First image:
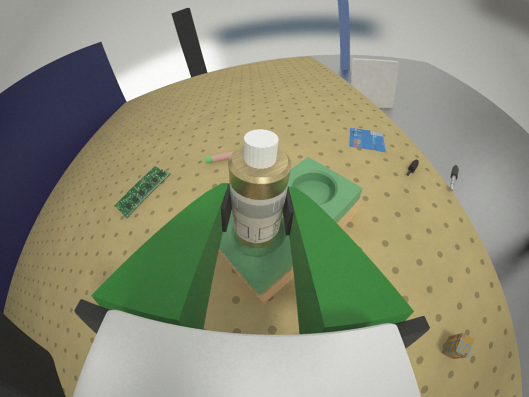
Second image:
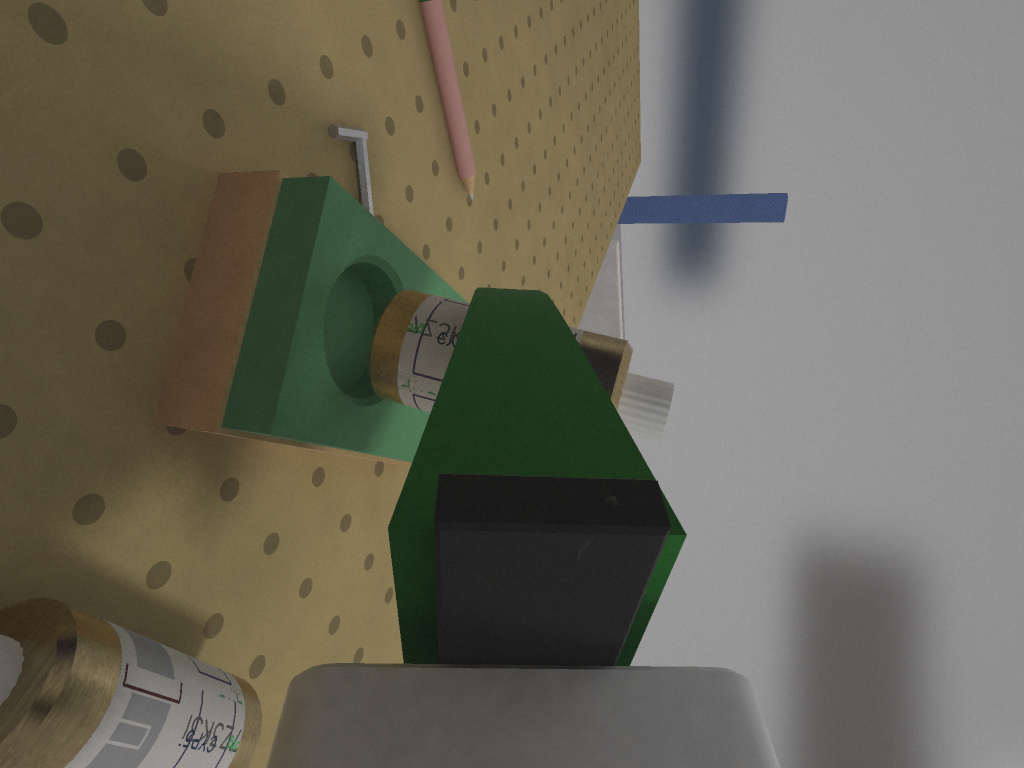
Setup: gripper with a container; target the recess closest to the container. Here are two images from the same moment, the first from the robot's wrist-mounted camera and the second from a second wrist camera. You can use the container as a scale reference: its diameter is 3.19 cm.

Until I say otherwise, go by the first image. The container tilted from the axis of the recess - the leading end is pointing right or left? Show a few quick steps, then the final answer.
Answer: Leading end at (256, 230)
50 mm back along its center line: (258, 180)
If it were straight, that would be at (239, 181)
The difference has a component of 18.2 px right
At about 1.83 px/mm, that's 18.2 / 1.83 = 9.9 mm
Its rear end leans asin(9.9 / 50) = 11° that way, so its leading end points left
Final answer: left
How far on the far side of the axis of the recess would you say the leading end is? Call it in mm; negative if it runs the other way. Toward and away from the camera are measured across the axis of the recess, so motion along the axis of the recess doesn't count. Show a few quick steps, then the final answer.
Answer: The first image: leading end at (256, 230), recess at (258, 231)
The second image: leading end at (392, 343), recess at (372, 331)
Let g be the gap along the axis, d the offset away from the first image's camera, and s the offset to the right in the first image
s ≈ -1.3 mm
In the first image it looks 1.1 mm out along the axis: 0.55 g + 0.83 d + 0.01 s = 1.1
In the second image it looks 5.6 mm out along the axis: 0.83 g + 0.35 d + 0.43 s = 5.6
Solving: g = 9.5 mm, d = -5.0 mm
Final answer: -5.0
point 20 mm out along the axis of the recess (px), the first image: (253, 216)
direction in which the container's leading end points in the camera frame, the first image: [-0.06, 0.66, 0.75]
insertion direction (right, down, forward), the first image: [0.15, 0.65, 0.75]
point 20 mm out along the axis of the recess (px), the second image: (432, 335)
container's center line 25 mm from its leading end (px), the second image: (474, 364)
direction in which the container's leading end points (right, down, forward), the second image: [-0.95, -0.25, 0.20]
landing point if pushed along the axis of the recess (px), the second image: (363, 341)
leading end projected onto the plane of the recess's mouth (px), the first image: (258, 236)
